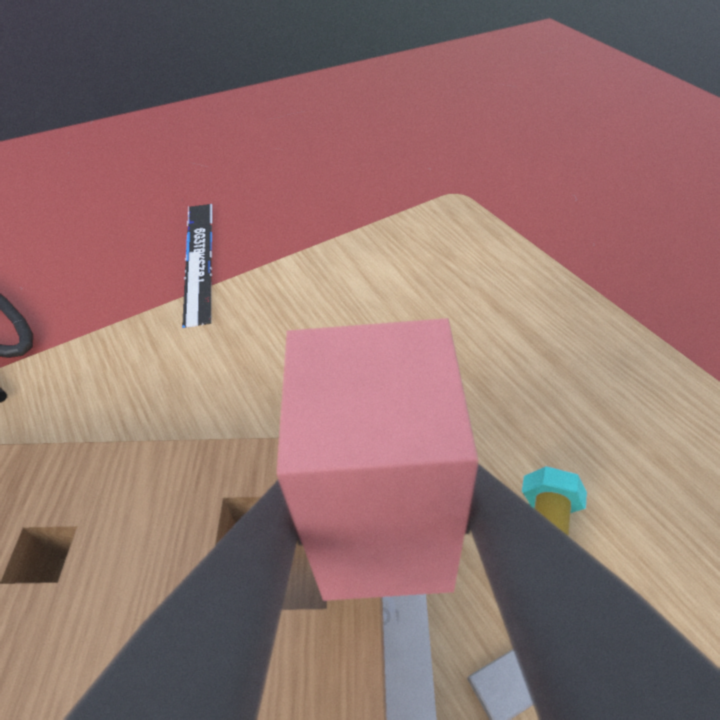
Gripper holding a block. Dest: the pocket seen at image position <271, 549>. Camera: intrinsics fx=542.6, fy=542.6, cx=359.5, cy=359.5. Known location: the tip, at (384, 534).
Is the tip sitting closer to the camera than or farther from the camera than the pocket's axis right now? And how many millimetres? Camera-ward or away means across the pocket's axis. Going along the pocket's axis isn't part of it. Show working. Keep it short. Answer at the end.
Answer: Tip at (384, 534), pocket at (271, 549)
Gap along the axis ≈ 15.8 mm
Pushed straight in, it lands at (383, 555)
Its miss has a component of 33.0 px closer to the camera
Scale that way ≈ 3.26 px/mm
Offset = 33.0 / 3.26 = 10.1 mm
Final answer: Closer, 10.1 mm
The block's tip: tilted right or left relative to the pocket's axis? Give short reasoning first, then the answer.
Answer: Tip at (384, 534)
50 mm back along its center line: (375, 433)
If it were straight, that would be at (384, 435)
The difference has a component of 8.4 px left
At about 4.8 px/mm, that's 8.4 / 4.8 = 1.8 mm
Its upper end leans asin(1.8 / 50) = 2° that way, so its tip points right
Final answer: Right
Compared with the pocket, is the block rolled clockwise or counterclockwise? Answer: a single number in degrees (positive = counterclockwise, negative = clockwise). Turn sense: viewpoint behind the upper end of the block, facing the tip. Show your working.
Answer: Across its tip, its midline runs from (323, 538) to (444, 530)
Matched to the pocket, that would run from (323, 536) to (444, 531)
So it's rolled about 2° counterclockwise
Final answer: 2
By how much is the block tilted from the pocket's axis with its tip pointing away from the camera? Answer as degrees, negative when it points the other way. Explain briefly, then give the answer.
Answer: Tip at (384, 534)
50 mm back along its center line: (375, 433)
If it were straight, that would be at (384, 435)
The difference has a component of 3.3 px farther from the camera
At about 4.17 px/mm, that's 3.3 / 4.17 = 0.8 mm
Its upper end leans asin(0.8 / 50) = 1° that way, so its tip points closer to the camera
Final answer: -1
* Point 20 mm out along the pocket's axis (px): (259, 521)
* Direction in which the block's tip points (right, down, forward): [0.07, 0.66, 0.75]
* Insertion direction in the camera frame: [0.03, 0.65, 0.76]
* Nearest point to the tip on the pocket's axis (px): (262, 527)
